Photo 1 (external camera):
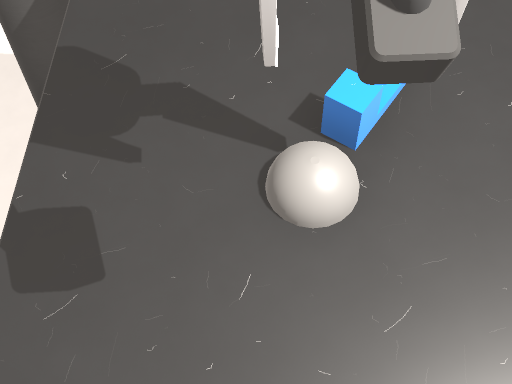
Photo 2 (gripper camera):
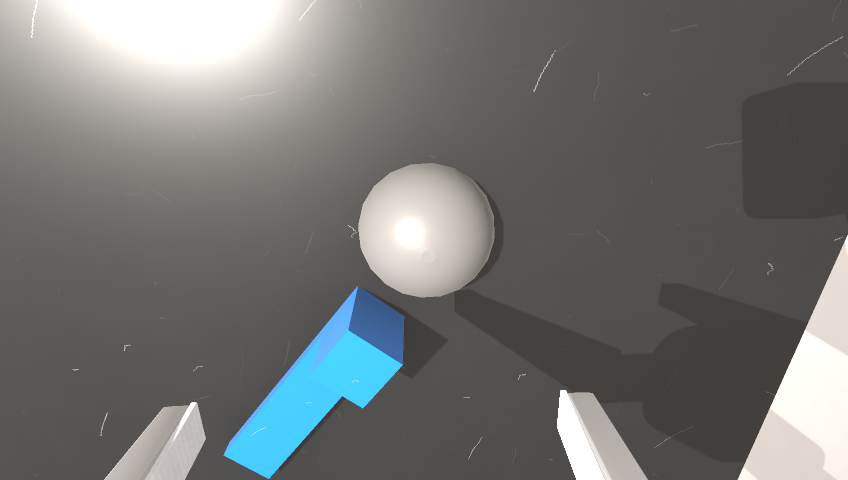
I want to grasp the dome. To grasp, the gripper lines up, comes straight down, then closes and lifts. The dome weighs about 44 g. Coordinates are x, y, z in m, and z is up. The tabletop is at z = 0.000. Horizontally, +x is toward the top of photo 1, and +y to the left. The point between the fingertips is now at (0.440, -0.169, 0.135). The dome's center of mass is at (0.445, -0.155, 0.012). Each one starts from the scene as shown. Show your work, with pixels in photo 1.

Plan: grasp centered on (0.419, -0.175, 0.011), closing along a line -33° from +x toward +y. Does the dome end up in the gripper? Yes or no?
Open fingertips: (314, 256) and (373, 168)
Their height above the table: 0.011 m
Way in: clear.
The fingers overlap it by 0.009 m from their tips.
They only catch its edge, so the first finger pushes it aside.
Answer: No

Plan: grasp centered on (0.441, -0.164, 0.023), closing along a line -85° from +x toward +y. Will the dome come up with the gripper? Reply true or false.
Open fingertips: (266, 177) and (388, 168)
Their height above the table: 0.023 m
Way in: clear.
The fingers overlap it by 0.010 m from their tips.
They meet a corner or a slope.
That's too steep for friction to hold.
Answer: false
